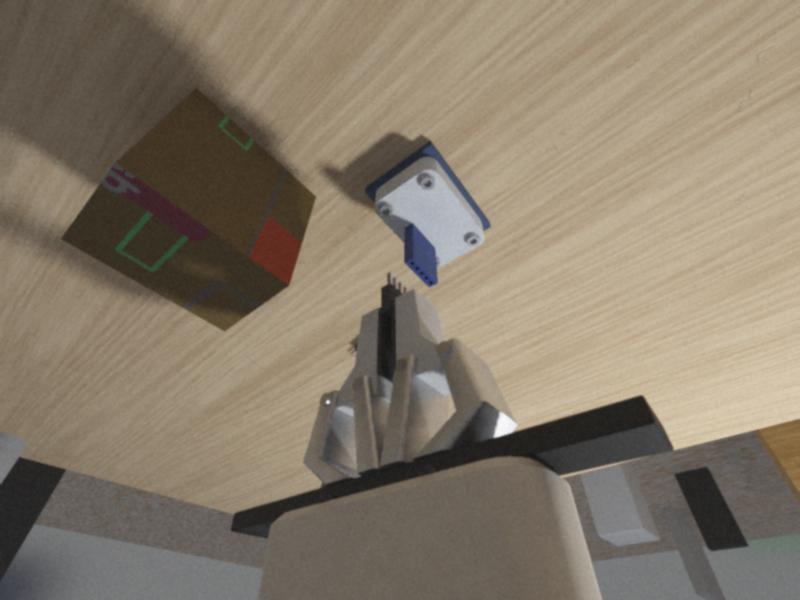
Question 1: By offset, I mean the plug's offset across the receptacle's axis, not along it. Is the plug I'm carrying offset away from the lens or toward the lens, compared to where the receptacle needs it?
It's offset toward the lens.

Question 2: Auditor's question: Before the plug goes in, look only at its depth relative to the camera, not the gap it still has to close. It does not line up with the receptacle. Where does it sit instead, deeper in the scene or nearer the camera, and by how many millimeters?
Nearer the camera, 2.0 mm

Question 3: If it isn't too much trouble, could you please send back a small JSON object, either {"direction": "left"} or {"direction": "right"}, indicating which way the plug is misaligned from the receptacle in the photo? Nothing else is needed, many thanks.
{"direction": "left"}
